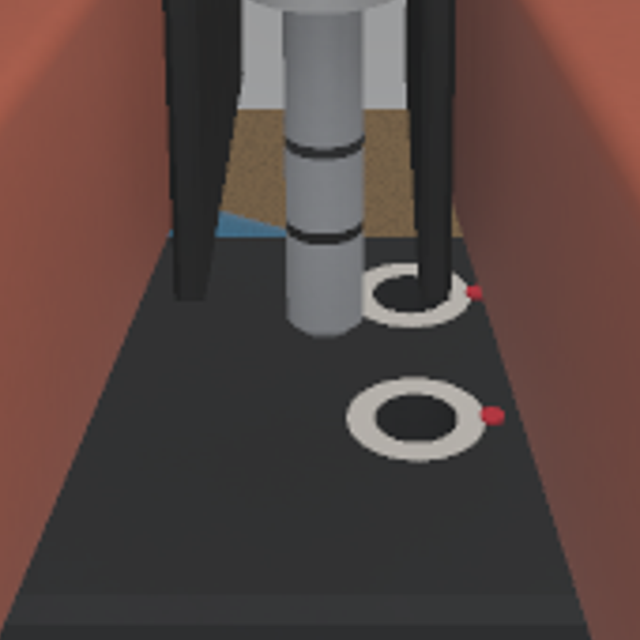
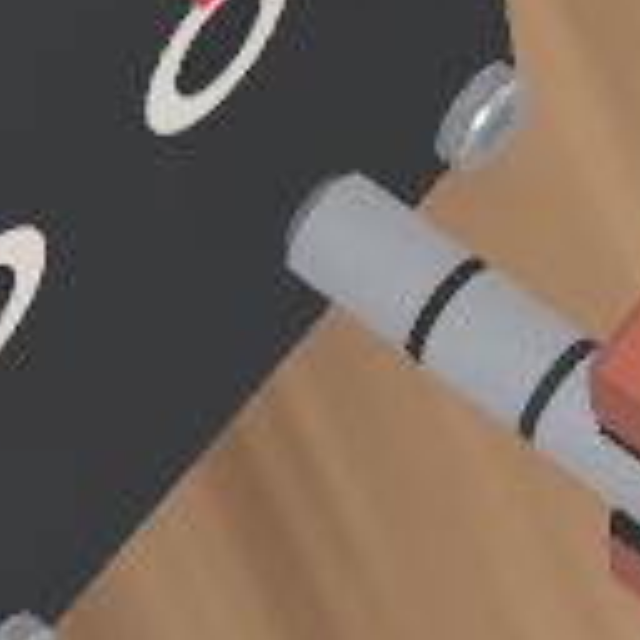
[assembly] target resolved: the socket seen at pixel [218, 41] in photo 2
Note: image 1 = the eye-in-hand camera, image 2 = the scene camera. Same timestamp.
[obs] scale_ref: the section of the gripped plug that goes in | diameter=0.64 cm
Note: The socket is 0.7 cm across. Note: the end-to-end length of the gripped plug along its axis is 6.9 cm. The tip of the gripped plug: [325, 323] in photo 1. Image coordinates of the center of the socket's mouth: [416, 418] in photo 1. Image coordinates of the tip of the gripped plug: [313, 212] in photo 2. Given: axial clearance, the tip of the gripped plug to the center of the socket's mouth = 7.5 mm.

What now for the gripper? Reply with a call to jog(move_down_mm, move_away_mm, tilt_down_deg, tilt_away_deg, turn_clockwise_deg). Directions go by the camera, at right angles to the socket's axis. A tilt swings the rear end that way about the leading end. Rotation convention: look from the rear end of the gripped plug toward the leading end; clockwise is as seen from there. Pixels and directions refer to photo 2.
jog(-4.4, -6.5, 0, 0, 0)
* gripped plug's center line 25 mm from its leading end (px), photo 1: [323, 43]
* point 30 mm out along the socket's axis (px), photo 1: [420, 85]
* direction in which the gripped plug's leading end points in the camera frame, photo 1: [0.00, 0.95, 0.31]
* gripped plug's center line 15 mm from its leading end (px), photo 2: [533, 371]
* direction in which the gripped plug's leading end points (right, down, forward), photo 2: [-0.79, -0.55, 0.27]
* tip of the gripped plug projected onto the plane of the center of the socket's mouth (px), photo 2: [205, 135]
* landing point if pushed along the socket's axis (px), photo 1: [326, 401]
